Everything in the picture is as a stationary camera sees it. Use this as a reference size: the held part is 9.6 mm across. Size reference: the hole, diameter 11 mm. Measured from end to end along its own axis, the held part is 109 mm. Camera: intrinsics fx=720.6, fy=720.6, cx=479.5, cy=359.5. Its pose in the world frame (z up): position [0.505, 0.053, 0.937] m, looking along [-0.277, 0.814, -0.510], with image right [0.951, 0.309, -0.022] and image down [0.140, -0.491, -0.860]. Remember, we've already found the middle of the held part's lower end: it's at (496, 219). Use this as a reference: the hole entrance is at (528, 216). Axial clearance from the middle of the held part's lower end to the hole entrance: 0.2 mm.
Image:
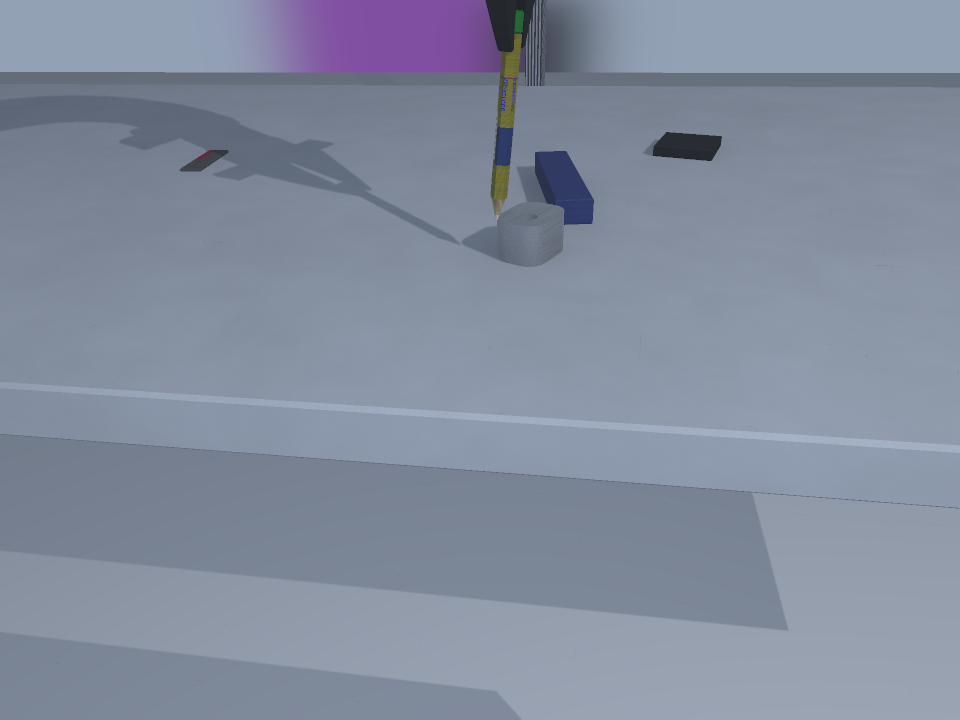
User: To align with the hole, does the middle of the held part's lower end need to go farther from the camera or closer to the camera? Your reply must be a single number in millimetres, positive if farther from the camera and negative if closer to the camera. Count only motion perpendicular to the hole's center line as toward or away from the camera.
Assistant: 5.5
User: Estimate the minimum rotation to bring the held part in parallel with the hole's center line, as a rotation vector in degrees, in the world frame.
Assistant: [7, -4, 0]
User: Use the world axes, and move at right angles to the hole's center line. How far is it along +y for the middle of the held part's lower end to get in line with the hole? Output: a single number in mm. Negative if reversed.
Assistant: 10.2
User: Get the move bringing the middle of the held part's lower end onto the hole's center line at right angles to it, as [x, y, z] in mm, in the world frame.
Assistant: [16.0, 10.2, 0.0]
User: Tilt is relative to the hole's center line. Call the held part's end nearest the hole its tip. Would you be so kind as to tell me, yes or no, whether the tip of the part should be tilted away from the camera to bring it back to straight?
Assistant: Yes
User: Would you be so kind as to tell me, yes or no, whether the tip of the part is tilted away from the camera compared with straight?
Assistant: No
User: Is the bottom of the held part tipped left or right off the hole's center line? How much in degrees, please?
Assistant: 5° left
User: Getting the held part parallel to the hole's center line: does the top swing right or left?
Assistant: Left
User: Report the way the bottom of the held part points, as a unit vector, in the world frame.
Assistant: [-0.06, -0.11, -0.99]
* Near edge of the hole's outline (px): (528, 219)
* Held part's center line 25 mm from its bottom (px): (500, 175)
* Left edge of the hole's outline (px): (518, 216)
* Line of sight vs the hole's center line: 71°
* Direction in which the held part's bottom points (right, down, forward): [-0.07, 0.90, 0.43]
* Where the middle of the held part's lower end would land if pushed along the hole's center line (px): (496, 220)
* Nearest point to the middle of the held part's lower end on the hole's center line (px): (528, 216)
